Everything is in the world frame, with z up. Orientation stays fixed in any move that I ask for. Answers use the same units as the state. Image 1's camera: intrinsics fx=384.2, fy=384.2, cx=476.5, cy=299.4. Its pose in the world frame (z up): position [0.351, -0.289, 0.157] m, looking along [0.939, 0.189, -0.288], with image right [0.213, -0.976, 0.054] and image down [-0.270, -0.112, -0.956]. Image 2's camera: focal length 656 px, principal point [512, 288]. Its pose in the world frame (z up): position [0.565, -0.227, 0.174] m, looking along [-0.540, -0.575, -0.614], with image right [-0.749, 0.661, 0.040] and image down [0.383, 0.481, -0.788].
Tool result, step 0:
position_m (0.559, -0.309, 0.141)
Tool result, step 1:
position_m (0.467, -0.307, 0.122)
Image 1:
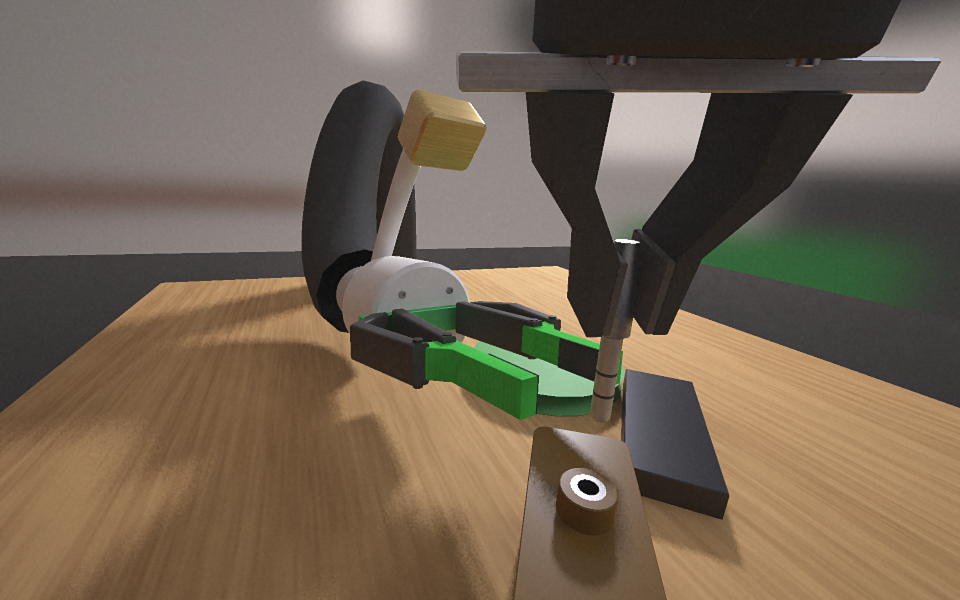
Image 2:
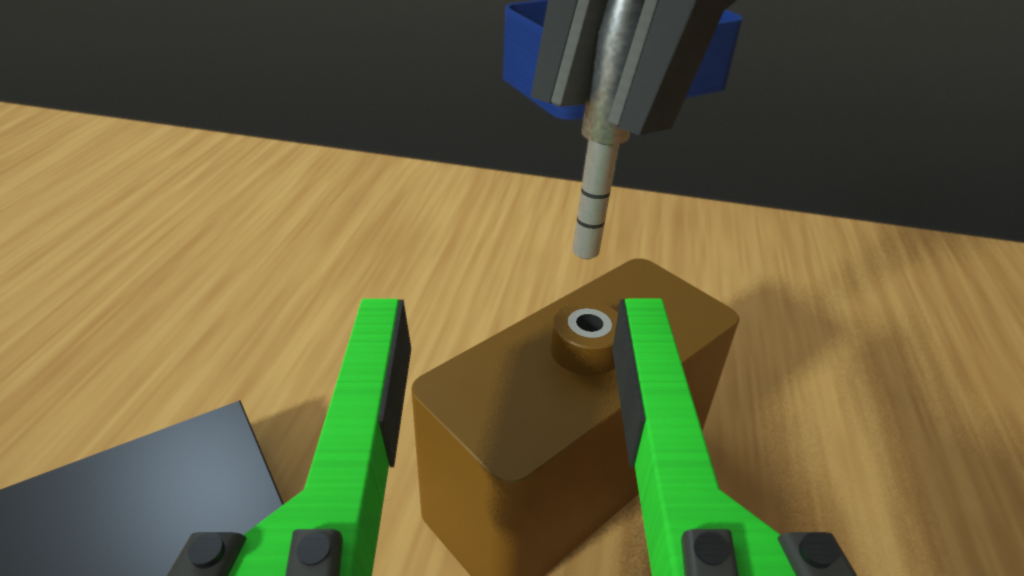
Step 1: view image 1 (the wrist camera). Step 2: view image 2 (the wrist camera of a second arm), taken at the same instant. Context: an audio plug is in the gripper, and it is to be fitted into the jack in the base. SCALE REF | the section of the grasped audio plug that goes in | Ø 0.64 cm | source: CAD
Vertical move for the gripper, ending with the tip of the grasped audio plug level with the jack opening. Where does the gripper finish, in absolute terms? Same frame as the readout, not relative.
(0.467, -0.307, 0.099)
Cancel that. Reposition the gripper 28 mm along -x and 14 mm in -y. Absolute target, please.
(0.439, -0.321, 0.122)
